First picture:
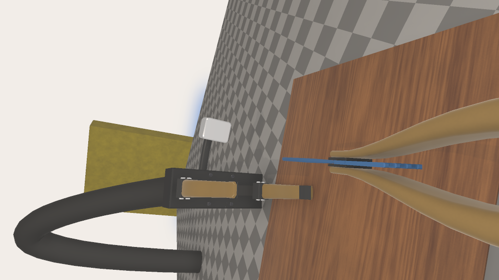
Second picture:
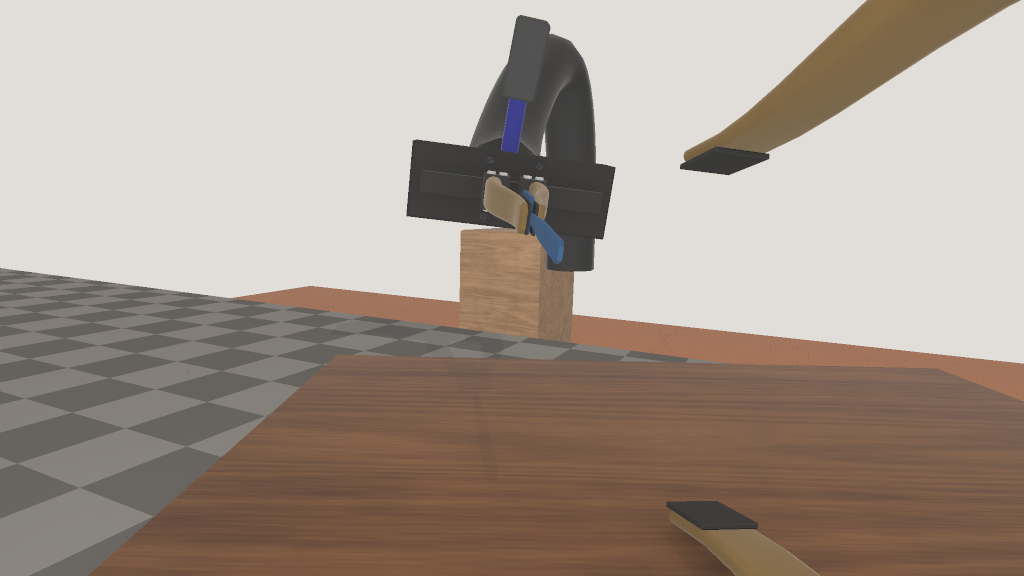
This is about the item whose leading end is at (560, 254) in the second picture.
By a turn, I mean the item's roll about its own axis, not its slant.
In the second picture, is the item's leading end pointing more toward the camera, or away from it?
toward
